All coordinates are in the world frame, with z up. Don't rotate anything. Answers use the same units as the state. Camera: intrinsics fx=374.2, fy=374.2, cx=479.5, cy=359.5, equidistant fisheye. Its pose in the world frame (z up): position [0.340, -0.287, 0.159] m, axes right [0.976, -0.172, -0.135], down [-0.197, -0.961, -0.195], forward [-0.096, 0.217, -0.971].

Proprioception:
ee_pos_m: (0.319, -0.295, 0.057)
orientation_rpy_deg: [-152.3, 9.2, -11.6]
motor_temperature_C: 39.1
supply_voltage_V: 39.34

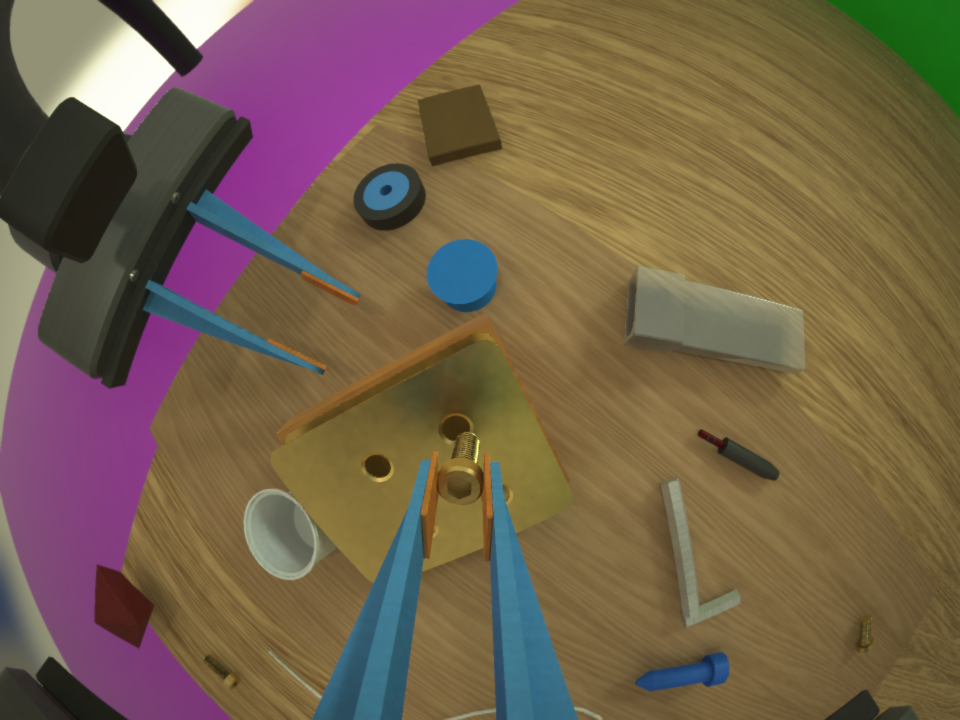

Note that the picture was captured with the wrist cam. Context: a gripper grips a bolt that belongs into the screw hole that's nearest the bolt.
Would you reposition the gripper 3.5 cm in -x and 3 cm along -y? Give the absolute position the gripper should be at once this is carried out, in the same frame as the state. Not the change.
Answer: (0.284, -0.325, 0.057)
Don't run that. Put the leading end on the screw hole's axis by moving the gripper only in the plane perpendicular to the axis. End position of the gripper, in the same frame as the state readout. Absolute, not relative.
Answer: (0.316, -0.291, 0.059)
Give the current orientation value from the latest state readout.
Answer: [-152.3, 9.2, -11.6]
